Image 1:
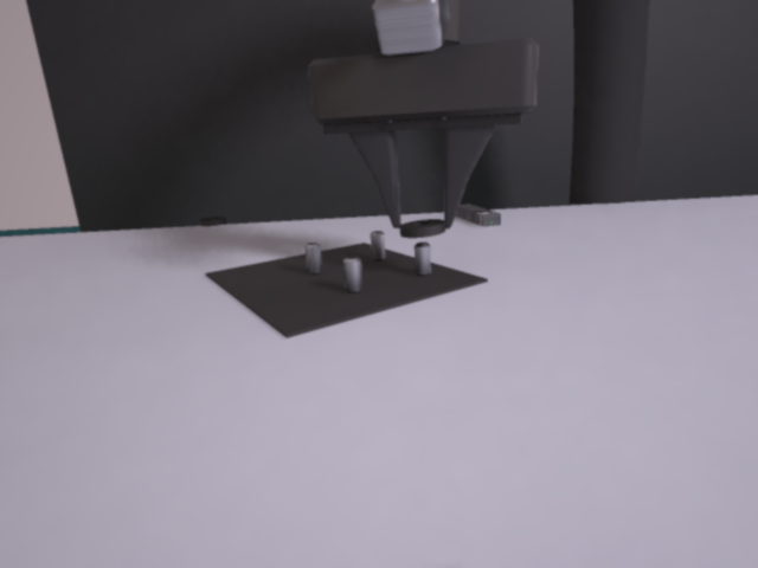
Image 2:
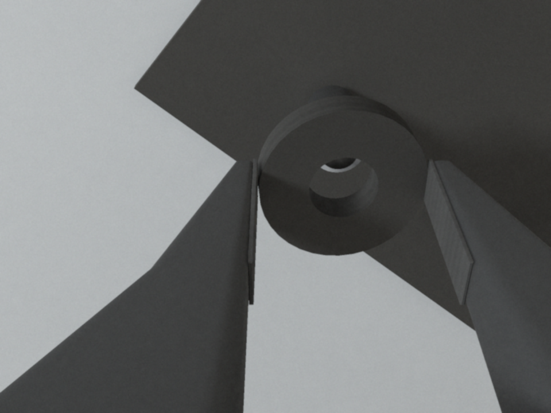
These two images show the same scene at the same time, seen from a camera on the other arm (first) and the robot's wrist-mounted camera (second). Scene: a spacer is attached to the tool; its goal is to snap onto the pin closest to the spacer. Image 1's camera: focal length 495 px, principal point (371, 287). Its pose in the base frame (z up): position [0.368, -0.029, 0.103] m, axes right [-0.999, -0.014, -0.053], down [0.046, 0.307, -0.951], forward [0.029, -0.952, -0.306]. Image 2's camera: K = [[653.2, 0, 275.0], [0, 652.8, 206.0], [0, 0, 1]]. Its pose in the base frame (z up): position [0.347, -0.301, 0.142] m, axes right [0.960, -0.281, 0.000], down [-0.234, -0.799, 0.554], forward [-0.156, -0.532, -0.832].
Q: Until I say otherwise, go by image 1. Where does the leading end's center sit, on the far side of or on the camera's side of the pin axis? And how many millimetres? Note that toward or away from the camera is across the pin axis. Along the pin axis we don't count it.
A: camera's side, 0.2 mm
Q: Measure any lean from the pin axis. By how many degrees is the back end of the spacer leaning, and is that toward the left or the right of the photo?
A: 4.6°, toward the left.
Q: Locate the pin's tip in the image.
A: (422, 243)
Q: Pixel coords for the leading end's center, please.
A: (423, 233)
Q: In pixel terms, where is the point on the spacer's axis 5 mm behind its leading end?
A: (422, 226)
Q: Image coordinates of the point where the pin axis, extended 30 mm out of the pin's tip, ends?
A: (421, 199)
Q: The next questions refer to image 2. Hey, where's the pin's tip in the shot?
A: (338, 152)
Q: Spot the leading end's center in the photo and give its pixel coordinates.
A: (337, 170)
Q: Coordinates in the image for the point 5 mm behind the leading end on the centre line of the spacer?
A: (342, 183)
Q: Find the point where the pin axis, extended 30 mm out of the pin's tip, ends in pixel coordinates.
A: (353, 240)
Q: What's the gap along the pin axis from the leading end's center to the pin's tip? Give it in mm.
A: 7.0 mm
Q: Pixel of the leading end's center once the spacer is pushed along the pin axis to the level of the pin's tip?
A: (335, 152)
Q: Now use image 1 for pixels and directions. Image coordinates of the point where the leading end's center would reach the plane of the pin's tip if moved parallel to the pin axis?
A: (423, 243)
